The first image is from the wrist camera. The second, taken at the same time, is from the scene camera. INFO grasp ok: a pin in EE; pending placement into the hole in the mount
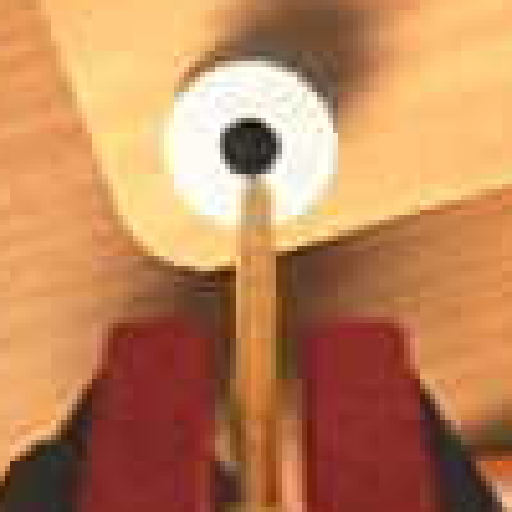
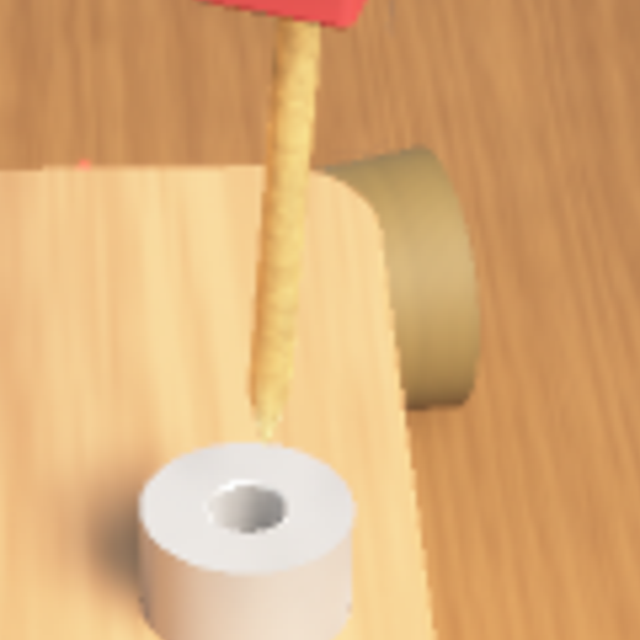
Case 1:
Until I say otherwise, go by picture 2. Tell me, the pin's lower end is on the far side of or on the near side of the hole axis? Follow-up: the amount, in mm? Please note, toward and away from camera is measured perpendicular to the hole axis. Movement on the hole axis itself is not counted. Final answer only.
Far side, 0.5 mm
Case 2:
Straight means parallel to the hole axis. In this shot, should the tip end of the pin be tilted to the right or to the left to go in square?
It should be tilted to the right.
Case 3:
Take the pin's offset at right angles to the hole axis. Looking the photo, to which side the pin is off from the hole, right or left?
Right
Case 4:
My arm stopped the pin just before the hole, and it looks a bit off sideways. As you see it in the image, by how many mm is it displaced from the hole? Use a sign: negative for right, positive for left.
-1.2 mm
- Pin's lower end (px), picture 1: (255, 177)
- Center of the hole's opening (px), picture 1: (249, 147)
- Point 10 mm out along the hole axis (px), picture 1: (245, 183)
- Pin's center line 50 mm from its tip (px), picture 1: (255, 456)
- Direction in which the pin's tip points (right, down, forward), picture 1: [0.00, -0.49, 0.87]
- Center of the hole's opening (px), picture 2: (247, 507)
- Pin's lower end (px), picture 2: (264, 443)
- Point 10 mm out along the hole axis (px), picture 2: (249, 395)
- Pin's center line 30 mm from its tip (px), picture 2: (293, 83)
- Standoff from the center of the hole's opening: 5.4 mm
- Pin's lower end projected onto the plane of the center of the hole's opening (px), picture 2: (263, 503)
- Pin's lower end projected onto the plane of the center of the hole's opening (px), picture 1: (258, 158)
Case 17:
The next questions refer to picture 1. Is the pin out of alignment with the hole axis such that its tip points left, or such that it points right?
Left
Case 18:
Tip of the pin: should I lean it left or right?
Right.
